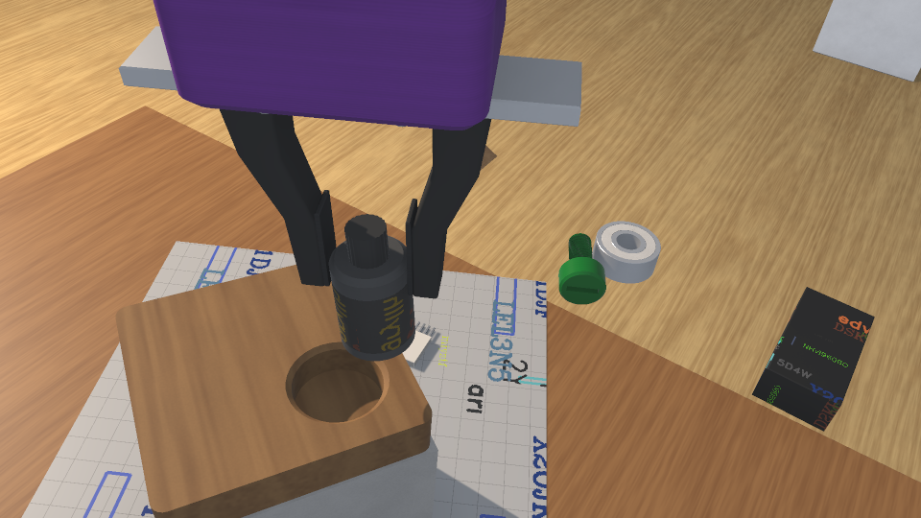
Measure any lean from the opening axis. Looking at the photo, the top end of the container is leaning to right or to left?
left
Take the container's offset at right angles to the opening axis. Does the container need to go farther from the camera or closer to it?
Closer to the camera, by 3.9 mm.
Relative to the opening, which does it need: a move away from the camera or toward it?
toward
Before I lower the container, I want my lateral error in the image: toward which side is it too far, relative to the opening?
The right.
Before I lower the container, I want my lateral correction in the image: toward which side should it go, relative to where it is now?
The left.
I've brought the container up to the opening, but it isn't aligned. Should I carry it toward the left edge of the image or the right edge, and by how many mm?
The left edge, 15.4 mm
